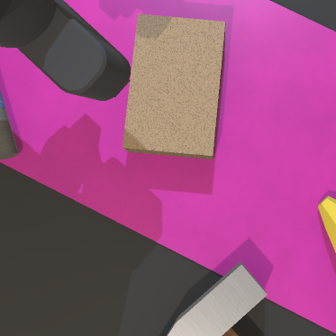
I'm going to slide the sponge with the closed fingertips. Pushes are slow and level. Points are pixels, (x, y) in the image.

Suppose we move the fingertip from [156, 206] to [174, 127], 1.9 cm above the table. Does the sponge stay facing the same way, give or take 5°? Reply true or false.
true
